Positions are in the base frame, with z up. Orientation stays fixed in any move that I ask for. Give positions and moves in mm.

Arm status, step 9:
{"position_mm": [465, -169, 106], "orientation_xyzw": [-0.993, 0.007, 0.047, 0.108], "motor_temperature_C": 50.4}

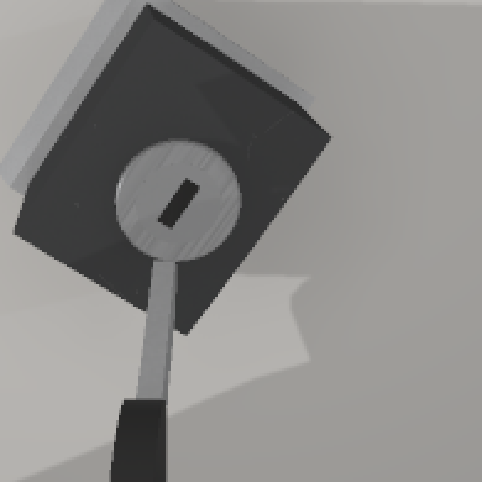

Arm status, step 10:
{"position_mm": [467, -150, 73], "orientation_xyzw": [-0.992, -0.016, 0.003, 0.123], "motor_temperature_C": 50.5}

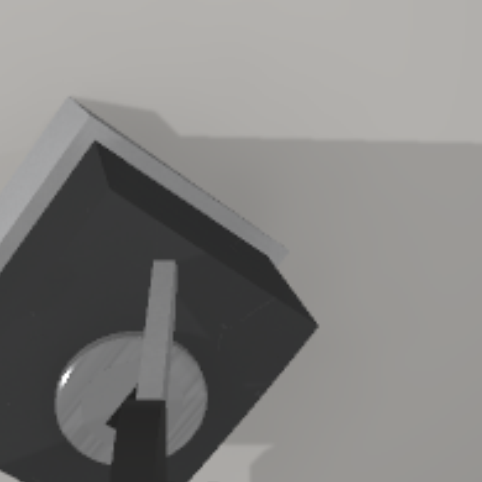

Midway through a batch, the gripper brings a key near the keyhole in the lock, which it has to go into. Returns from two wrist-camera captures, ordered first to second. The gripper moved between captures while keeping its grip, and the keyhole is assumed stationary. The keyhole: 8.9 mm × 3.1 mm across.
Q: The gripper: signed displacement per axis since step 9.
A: [2, 19, -33]
